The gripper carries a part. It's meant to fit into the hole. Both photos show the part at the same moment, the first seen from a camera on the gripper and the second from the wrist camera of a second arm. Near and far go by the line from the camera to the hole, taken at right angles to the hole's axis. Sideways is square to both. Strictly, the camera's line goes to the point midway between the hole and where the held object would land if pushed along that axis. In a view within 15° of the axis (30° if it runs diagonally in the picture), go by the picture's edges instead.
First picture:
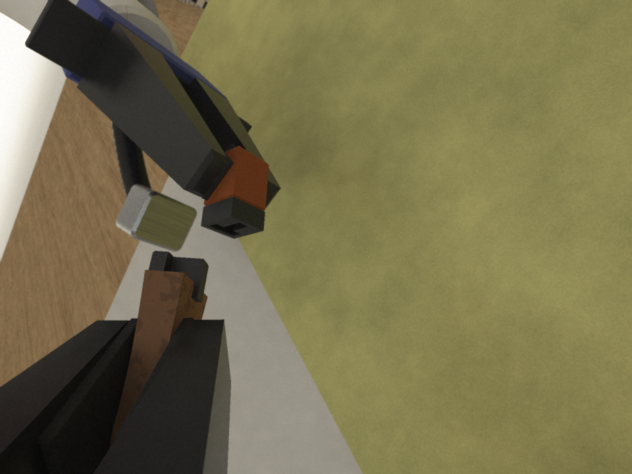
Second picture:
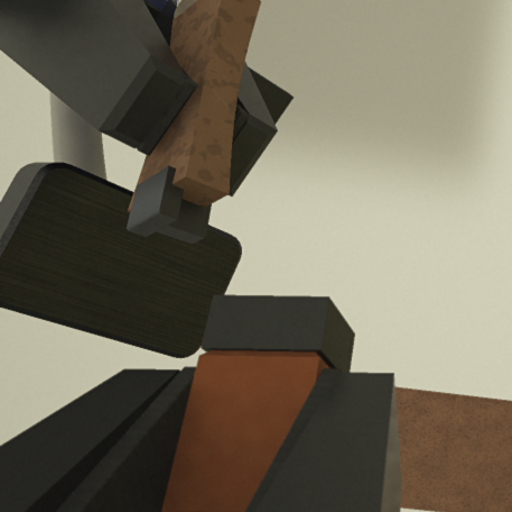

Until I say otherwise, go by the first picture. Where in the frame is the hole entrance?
(232, 228)

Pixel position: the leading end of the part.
(184, 260)

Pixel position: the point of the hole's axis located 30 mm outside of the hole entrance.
(221, 328)

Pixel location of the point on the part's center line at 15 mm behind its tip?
(169, 331)

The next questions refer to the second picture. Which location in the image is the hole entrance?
(289, 315)

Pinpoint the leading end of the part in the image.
(171, 232)

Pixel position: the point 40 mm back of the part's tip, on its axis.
(210, 39)

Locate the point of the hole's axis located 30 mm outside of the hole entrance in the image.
(326, 115)

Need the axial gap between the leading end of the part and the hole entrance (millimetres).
21 mm

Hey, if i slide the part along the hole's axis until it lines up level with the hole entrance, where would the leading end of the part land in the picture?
(136, 358)

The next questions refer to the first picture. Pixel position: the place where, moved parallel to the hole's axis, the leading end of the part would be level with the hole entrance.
(197, 172)

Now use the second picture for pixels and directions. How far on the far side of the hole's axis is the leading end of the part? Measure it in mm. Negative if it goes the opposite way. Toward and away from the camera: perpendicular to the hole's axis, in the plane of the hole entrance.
30

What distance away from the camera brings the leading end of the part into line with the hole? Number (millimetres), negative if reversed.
-30

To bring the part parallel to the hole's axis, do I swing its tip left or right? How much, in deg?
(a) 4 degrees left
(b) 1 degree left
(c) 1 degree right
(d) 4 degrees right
a

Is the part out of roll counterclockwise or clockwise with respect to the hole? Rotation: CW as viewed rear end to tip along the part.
clockwise

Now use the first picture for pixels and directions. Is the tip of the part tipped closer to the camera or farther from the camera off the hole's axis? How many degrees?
farther, 2 degrees

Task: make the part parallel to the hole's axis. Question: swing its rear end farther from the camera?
yes
